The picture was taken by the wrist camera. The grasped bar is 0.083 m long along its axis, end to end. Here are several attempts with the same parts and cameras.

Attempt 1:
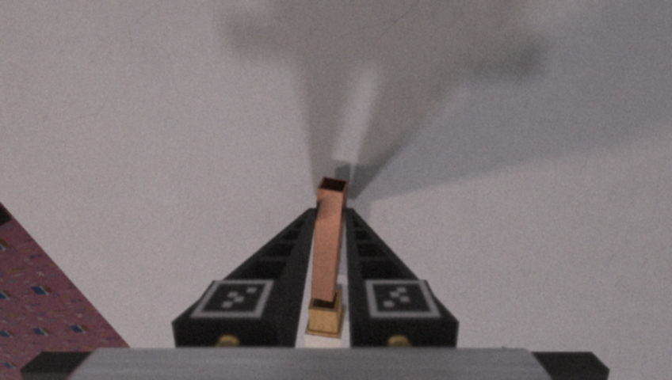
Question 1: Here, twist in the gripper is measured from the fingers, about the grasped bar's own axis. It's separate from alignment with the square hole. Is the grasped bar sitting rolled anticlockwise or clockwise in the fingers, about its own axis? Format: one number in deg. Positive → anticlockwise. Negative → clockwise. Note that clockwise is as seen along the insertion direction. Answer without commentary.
-11
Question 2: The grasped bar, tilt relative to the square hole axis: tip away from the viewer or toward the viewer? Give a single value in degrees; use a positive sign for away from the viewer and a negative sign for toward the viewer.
+1
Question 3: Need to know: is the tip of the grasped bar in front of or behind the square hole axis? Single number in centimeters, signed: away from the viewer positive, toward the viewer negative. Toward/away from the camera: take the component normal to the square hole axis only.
-0.29
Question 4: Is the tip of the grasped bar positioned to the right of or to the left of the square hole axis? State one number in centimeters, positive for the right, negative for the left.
-0.06
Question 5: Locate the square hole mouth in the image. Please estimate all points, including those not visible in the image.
(325, 299)
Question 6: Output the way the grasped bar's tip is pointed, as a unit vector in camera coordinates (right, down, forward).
[-0.09, 0.85, 0.52]

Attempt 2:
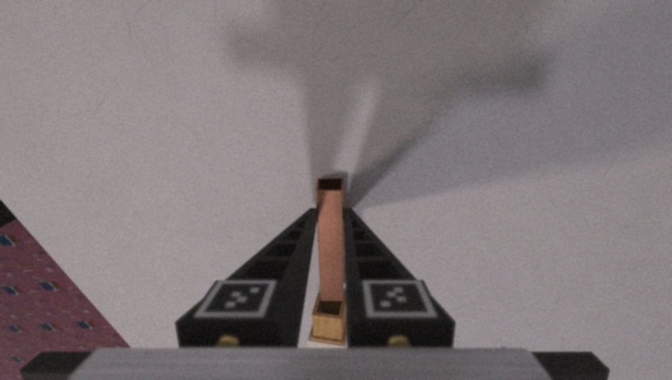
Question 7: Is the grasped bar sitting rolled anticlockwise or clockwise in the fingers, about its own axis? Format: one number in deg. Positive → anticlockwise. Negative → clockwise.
0
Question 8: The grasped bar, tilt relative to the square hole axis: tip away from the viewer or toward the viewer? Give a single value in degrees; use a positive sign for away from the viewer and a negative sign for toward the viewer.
0
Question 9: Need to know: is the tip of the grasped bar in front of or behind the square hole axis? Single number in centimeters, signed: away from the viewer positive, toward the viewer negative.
+0.46
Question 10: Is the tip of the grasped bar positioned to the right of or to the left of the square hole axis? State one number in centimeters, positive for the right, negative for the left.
+0.18
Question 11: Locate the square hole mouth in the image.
(329, 304)
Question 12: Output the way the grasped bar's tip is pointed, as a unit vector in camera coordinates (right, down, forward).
[0.00, 0.86, 0.51]

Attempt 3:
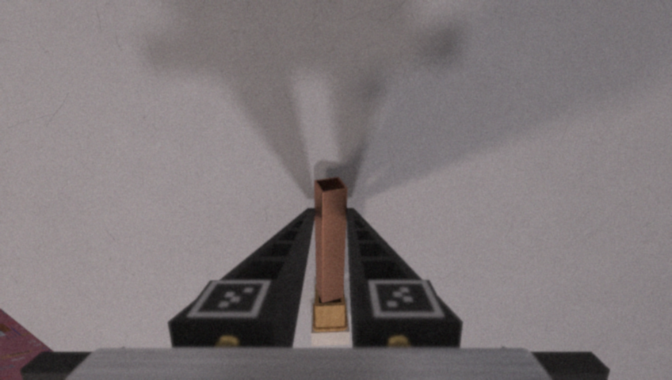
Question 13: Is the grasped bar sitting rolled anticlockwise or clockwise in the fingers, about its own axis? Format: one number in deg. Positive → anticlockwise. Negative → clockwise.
+20
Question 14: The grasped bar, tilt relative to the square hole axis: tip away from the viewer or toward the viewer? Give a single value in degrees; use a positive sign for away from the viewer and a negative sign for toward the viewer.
0
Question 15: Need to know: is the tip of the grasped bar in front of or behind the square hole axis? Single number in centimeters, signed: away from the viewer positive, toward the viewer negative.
-0.17
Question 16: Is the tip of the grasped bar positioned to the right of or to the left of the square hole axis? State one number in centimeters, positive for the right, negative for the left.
-0.01
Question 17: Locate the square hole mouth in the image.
(329, 294)
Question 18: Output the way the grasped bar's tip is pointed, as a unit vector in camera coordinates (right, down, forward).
[-0.02, 0.86, 0.51]

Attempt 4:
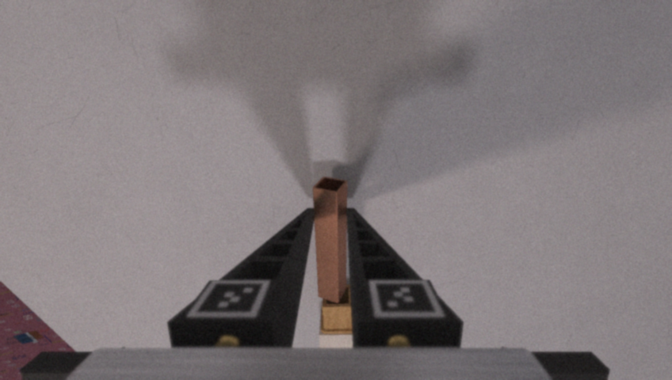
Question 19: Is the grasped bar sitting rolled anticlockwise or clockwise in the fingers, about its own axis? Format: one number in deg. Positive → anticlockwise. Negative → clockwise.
-22
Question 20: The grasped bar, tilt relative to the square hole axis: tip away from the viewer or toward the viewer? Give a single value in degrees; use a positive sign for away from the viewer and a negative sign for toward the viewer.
+3
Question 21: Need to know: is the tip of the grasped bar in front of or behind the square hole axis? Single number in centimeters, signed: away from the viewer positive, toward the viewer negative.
+0.02
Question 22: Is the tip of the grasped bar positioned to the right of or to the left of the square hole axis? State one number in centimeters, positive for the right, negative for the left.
-0.35
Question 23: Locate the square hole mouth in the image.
(337, 295)
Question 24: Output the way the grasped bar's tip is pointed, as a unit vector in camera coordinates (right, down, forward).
[0.00, 0.86, 0.51]

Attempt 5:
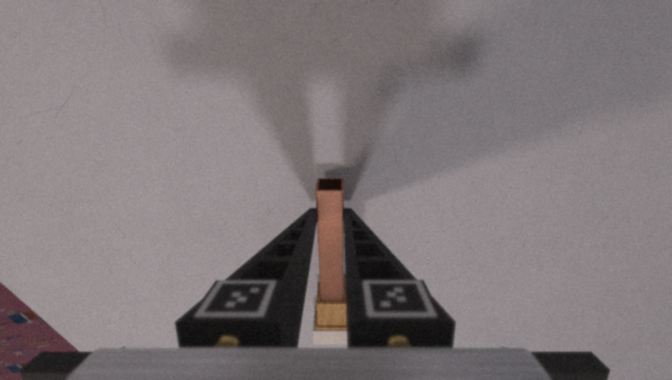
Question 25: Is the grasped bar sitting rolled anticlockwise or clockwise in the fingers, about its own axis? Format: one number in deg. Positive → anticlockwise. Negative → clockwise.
0
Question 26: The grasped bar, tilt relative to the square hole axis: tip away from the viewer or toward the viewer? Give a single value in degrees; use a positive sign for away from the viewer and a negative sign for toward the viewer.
0
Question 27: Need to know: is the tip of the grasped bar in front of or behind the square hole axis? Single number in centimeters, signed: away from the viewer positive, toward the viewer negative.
0.00
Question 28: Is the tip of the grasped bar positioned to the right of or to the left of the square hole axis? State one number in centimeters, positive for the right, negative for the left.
0.00
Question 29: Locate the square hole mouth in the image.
(332, 292)
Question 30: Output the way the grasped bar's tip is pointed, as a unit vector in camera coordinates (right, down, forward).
[0.00, 0.86, 0.51]

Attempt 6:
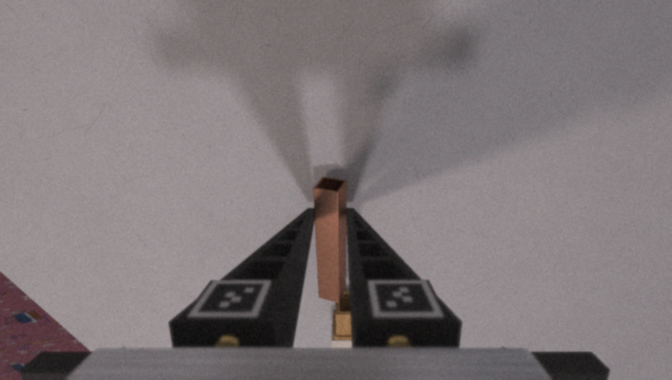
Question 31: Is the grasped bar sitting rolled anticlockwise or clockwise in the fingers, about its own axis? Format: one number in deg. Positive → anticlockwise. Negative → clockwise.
-19
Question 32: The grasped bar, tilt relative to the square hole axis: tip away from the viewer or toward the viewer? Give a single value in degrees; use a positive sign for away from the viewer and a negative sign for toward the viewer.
0
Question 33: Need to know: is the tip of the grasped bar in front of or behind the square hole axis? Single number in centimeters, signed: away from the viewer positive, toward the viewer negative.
+0.07
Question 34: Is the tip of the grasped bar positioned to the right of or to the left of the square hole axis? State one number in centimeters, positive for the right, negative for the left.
-1.24
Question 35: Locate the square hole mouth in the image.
(350, 302)
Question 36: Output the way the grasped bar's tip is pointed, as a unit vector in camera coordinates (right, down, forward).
[0.00, 0.86, 0.51]

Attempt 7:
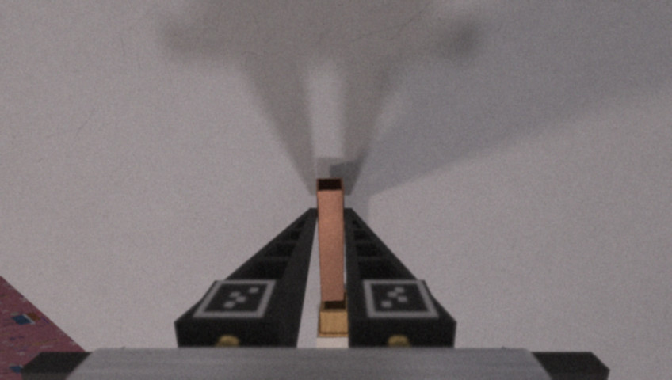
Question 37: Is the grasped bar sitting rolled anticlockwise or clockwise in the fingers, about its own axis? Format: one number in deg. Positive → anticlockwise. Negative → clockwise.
+3
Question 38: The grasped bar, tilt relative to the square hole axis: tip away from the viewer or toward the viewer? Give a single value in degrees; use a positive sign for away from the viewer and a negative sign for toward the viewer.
0
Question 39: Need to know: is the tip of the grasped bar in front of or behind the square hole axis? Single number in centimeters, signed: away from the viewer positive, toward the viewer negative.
-0.42
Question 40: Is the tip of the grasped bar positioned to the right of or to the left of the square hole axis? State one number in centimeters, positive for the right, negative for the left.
-0.20
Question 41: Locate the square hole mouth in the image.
(335, 300)
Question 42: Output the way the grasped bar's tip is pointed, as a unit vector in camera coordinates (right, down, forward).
[0.00, 0.86, 0.51]

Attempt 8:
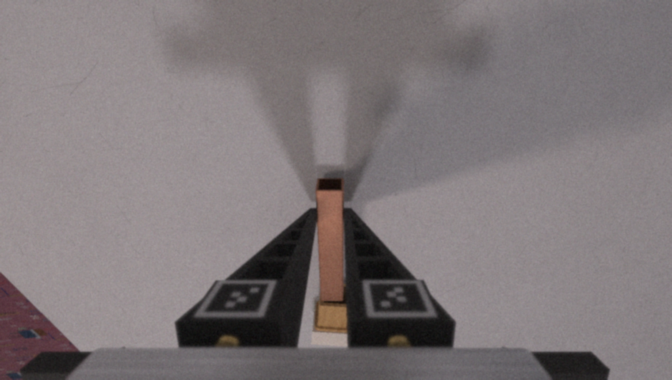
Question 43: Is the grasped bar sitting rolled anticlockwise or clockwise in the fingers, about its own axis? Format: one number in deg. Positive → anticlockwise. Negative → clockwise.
0
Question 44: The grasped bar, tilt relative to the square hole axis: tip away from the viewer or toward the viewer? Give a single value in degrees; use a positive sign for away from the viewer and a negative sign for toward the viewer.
0
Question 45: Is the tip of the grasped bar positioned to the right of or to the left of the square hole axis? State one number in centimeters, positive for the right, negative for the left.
-0.23
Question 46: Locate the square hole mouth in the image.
(335, 294)
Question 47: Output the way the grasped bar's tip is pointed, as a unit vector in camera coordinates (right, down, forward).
[0.00, 0.86, 0.51]
